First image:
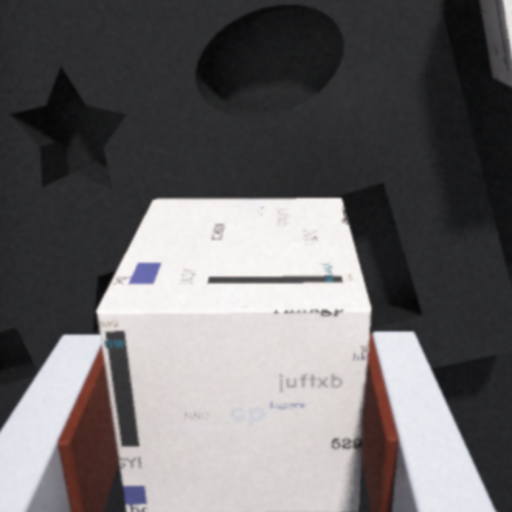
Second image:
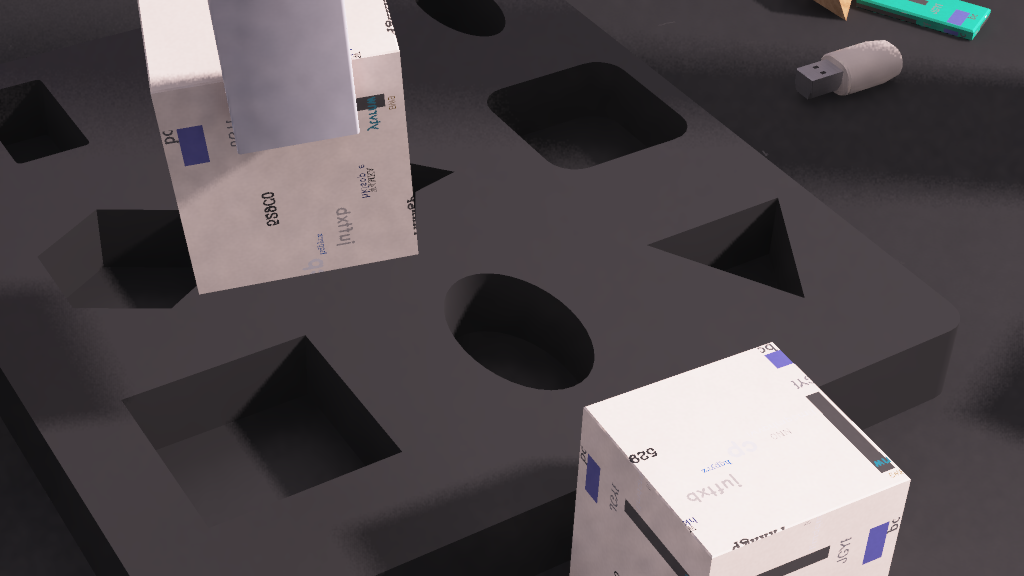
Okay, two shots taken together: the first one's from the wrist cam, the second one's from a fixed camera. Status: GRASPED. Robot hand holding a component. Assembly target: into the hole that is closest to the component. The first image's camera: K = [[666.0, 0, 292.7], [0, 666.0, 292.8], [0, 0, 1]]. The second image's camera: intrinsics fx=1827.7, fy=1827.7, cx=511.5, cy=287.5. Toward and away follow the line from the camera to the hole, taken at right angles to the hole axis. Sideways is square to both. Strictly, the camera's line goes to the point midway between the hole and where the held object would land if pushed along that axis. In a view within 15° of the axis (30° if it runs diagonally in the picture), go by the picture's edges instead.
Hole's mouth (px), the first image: (335, 269)
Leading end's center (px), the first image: (250, 283)
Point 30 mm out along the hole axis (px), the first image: (322, 302)
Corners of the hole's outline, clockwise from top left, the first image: (247, 222), (383, 182), (423, 315), (292, 346)
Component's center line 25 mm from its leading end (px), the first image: (246, 332)
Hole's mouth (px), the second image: (260, 425)
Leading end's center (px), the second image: (293, 195)
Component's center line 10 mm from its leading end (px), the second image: (288, 162)
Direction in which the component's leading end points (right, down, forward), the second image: [0.02, 0.63, 0.77]
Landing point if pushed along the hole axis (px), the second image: (301, 371)
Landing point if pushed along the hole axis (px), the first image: (286, 232)

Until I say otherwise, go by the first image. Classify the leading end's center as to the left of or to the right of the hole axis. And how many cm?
1.96 cm left

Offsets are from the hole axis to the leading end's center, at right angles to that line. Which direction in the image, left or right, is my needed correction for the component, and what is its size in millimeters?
Right, 19.6 mm

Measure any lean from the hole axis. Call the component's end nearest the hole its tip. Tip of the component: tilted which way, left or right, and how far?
13° to the left

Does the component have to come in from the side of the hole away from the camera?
No

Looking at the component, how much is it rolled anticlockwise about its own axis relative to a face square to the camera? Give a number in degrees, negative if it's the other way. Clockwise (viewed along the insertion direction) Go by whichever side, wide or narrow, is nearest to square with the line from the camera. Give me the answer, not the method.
6

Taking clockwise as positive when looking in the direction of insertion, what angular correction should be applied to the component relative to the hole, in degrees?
-19°

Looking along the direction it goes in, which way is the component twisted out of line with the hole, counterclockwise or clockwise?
It's twisted 19° clockwise out of line.
